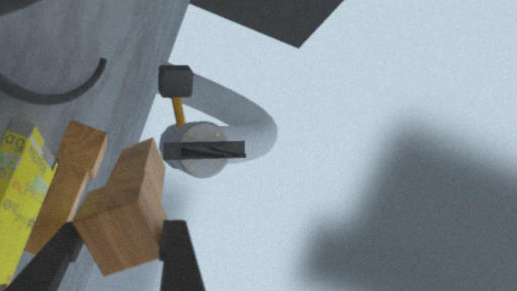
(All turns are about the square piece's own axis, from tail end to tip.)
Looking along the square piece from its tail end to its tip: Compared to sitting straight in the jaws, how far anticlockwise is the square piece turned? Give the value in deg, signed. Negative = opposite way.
20

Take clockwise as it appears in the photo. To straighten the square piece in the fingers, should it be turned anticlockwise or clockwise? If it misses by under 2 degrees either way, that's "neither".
Clockwise

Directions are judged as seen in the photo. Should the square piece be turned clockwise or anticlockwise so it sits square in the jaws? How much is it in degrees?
Clockwise, 20 degrees
